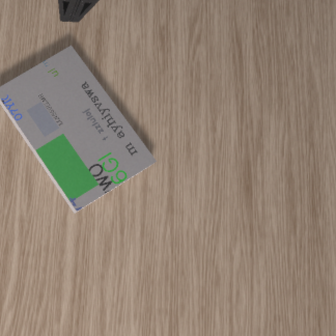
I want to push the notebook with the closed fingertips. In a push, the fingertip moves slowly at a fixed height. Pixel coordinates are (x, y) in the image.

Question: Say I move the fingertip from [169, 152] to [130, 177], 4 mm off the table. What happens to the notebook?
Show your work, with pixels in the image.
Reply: In the image, it goes mostly left.
The center of mass is at [72, 127].
The push's line passes below the center of mass.
Pushing left, below the center of mass, turns it clockwise.
Answer: It slides, and turns clockwise by about 20° (seen from above).
